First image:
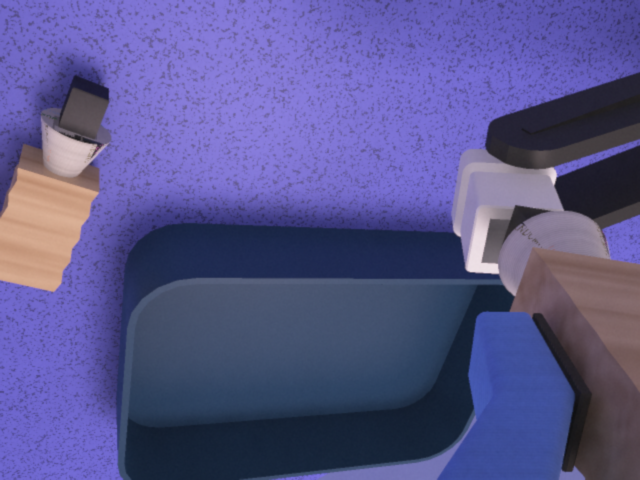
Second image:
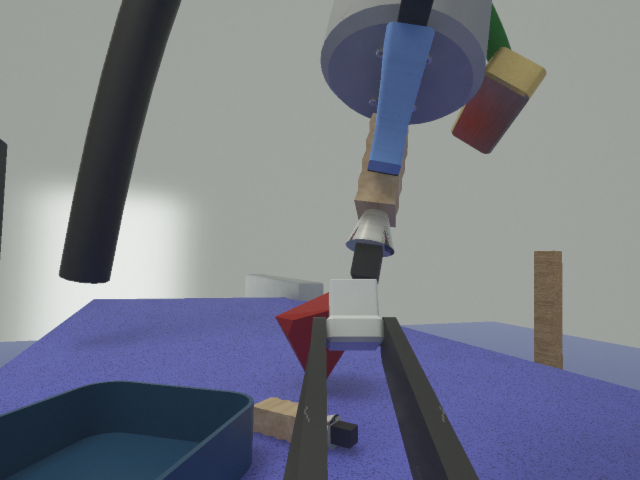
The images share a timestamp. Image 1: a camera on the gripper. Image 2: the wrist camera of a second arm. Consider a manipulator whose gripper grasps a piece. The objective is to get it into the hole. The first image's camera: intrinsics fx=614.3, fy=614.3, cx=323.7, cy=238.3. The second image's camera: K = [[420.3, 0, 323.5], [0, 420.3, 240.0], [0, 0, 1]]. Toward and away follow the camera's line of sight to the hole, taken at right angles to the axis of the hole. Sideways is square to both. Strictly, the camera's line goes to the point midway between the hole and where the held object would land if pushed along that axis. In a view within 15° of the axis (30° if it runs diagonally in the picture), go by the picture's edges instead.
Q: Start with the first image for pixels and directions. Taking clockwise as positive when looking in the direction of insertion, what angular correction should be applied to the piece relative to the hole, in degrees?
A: -9°
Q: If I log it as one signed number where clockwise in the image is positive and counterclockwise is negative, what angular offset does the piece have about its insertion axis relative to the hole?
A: 9°
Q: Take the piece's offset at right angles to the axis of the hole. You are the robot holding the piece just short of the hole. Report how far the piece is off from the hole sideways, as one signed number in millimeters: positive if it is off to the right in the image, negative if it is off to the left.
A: +4.1 mm
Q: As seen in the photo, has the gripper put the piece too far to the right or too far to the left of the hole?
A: It has put it too far to the right.
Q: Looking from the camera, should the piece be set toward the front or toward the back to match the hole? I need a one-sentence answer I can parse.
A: It should be set toward the back.
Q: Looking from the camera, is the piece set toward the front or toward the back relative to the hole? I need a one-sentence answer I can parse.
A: It is set toward the front.
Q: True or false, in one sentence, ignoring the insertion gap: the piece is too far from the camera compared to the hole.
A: False, it is not too far from the camera.
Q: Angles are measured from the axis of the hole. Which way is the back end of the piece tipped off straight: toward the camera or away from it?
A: The back end is tipped toward the camera.
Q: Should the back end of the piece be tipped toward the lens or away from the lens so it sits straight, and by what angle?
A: Away from the lens, 9°
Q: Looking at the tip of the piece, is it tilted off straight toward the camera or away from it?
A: Away
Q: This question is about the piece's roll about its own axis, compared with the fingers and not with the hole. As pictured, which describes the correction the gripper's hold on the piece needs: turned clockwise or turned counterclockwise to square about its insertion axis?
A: It needs to be turned counterclockwise.
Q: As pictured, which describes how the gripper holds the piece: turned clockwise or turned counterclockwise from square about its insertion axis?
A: It's held turned clockwise from square.
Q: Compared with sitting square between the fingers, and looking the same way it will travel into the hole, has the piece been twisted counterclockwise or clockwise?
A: clockwise
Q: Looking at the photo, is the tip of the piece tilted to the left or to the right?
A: To the left.
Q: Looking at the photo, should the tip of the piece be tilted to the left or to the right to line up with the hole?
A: To the right.
